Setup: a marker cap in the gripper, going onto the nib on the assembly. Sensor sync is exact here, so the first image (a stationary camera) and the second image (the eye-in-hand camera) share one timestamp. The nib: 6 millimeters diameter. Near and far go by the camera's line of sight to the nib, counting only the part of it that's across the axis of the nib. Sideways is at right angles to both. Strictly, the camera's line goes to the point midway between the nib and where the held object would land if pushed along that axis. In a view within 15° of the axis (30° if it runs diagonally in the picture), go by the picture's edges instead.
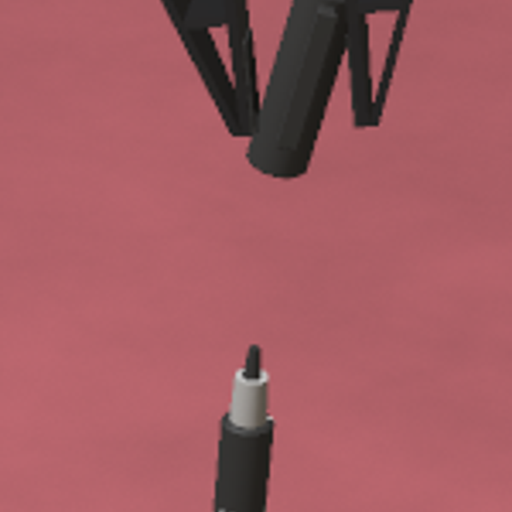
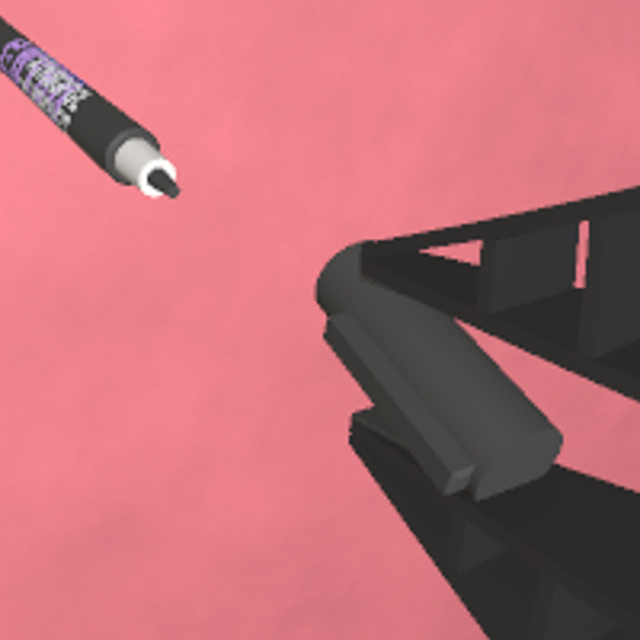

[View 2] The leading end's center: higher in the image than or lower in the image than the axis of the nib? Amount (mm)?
higher, 5.2 mm

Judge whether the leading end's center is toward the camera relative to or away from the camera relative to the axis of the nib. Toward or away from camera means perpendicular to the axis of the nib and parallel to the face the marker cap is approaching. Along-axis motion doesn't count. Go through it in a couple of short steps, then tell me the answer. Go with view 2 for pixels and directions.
View 2: leading end at [352, 275], nib at [173, 191]
View 1: leading end at [276, 162], nib at [254, 347]
Let g be the gap along the axis, d the offset away from view 2's camera, and s the offset downward in view 2
s ≈ -5.2 mm
In view 2 it looks 21.3 mm out along the axis: 0.55 g + 0.83 d + 0.03 s = 21.3
In view 1 it looks 29.2 mm out along the axis: 0.87 g + 0.36 d - 0.33 s = 29.2
Solving: g = 28.8 mm, d = 6.8 mm
So: away

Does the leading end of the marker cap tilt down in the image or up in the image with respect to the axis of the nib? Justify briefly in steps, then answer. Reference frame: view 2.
Leading end at [352, 275]
30 mm back along its center line: [511, 460]
If it were straight, that would be at [540, 409]
The difference has a component of 58.5 px down in the image
At about 11.29 px/mm, that's 58.5 / 11.29 = 5.2 mm
Its tail end leans asin(5.2 / 30) = 10° that way, so its leading end points up in the image
So: up
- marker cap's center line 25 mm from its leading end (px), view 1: [320, 21]
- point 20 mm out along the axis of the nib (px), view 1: [264, 236]
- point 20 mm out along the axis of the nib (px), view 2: [248, 253]
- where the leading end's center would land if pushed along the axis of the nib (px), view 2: [230, 186]
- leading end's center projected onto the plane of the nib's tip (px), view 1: [261, 322]
